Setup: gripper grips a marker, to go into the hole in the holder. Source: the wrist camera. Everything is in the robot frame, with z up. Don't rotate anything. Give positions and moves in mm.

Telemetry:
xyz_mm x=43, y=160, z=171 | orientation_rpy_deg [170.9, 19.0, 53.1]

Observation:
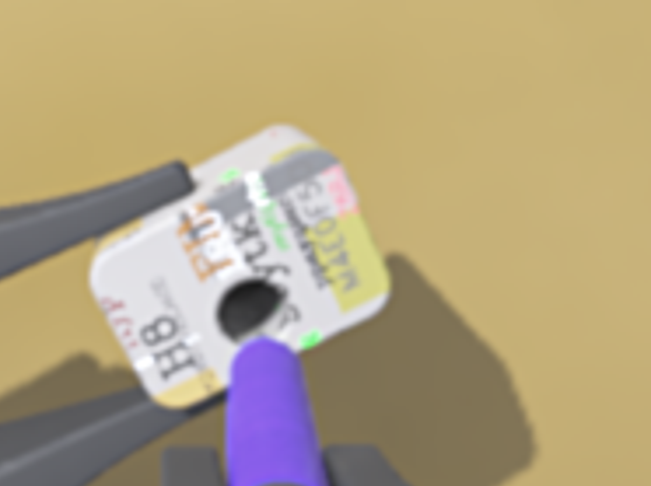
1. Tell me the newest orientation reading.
[170.9, 19.0, 53.1]

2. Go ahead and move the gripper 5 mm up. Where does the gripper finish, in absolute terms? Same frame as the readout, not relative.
x=43, y=160, z=176
